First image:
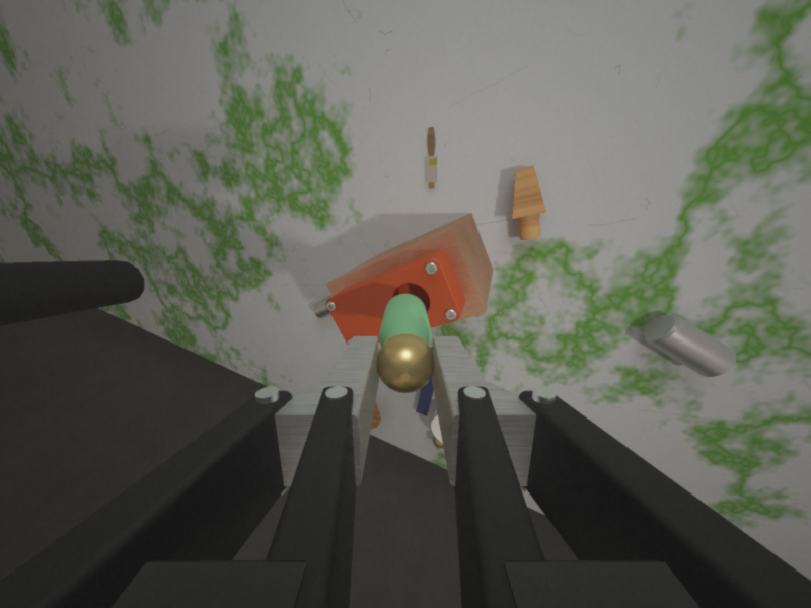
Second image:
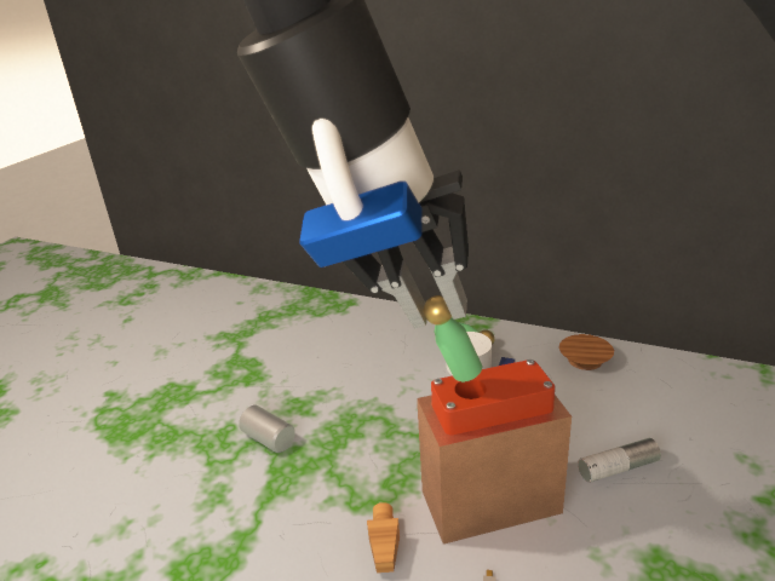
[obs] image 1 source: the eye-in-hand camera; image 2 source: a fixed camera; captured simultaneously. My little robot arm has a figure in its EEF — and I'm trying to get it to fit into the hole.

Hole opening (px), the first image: (411,301)
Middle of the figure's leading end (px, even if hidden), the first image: (405,313)
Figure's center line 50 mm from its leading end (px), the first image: (405,350)
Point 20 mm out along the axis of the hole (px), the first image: (400,314)
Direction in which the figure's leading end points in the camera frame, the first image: [0.00, -0.26, 0.97]
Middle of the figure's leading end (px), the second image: (467,370)
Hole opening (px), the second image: (470,389)
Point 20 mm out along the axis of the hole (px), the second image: (470,367)
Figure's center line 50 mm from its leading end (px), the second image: (443,321)
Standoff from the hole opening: 16.6 mm
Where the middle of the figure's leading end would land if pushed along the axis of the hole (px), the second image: (467,388)
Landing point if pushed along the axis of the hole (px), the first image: (414,302)
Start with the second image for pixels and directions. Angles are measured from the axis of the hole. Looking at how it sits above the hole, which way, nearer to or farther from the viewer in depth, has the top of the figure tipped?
Toward the viewer
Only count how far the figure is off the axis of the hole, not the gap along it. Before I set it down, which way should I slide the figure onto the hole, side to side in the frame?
Right
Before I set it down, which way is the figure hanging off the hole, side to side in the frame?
Left
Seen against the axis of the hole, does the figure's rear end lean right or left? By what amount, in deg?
Left, 19.2°
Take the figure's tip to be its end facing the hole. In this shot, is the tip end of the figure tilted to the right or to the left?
It's tilted to the right.
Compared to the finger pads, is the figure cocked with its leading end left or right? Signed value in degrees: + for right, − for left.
0.0
